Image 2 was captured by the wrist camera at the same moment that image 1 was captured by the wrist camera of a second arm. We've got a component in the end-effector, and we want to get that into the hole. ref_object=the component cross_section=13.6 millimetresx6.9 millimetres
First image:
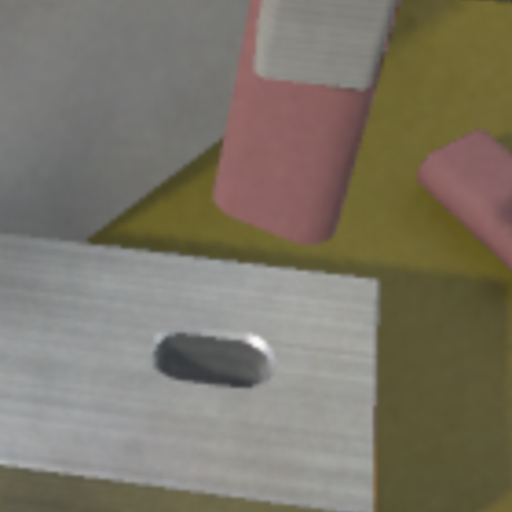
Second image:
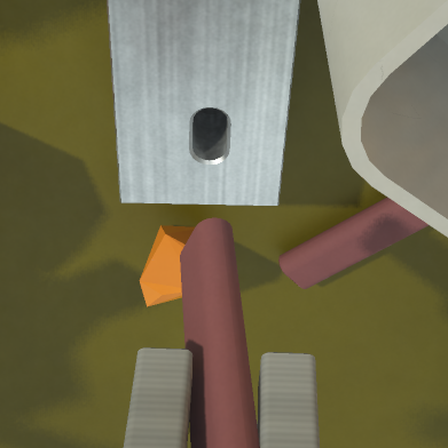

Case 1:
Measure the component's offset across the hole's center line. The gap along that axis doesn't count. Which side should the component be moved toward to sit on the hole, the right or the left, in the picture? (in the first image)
left

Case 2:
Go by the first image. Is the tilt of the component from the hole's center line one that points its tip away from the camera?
no

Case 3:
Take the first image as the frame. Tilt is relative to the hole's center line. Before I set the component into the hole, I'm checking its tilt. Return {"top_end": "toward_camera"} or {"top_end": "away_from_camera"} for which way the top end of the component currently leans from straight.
{"top_end": "away_from_camera"}

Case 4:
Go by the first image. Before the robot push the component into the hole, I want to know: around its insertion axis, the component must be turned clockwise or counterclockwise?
Counterclockwise

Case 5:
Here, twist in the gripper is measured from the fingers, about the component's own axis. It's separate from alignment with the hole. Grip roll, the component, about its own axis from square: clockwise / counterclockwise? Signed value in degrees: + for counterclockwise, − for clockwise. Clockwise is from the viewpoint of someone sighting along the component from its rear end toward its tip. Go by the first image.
-22

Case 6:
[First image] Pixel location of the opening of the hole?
(212, 357)

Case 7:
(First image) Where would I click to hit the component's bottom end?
(274, 213)

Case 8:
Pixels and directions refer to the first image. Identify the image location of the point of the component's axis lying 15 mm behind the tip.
(300, 101)

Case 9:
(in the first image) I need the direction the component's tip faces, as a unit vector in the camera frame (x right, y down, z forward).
[-0.02, 0.64, 0.77]

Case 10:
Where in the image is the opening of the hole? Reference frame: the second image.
(209, 136)

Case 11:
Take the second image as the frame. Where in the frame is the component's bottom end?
(205, 241)

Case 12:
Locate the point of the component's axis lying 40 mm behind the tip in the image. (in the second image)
(224, 443)

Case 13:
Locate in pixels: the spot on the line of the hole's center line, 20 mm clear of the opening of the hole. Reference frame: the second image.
(208, 204)

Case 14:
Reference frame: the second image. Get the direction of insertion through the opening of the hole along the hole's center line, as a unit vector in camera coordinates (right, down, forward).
[-0.06, -0.65, 0.76]

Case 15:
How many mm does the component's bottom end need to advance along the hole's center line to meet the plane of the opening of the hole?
26.5 mm

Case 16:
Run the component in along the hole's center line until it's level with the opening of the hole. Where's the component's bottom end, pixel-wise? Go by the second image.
(208, 148)

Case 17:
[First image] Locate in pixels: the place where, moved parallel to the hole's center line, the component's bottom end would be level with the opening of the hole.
(237, 362)
